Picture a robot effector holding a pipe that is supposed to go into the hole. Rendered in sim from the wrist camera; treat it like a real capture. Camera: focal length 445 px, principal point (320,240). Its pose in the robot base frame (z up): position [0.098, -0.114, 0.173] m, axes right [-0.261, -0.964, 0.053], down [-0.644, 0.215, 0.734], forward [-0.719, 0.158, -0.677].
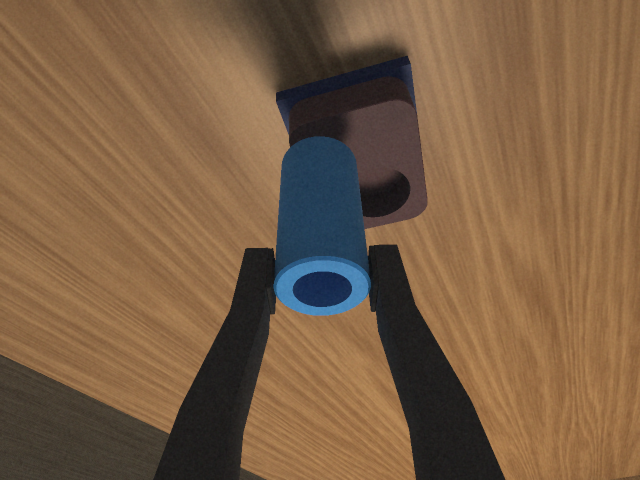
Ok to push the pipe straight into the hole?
No. Move the pipe 22.3 mm right and 32.0 mm away from the camera. Then push it straight in.
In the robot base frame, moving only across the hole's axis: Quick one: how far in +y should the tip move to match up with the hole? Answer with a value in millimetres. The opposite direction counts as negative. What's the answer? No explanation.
-19.1
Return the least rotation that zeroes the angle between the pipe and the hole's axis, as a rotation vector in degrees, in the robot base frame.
[2, -1, 0]
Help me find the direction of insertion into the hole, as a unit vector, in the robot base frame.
[0.00, 0.00, -1.00]
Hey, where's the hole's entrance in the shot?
(377,193)
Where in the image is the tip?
(319,168)
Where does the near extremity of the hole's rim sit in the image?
(374,168)
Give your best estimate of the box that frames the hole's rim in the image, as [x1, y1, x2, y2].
[344, 167, 410, 217]
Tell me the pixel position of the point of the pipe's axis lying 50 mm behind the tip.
(321,269)
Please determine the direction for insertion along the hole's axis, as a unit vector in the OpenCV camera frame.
[-0.05, -0.73, 0.68]
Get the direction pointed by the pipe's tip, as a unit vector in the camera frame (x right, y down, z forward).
[-0.02, -0.73, 0.68]
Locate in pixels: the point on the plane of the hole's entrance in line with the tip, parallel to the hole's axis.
(317,144)
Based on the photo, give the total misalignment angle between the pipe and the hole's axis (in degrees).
2°
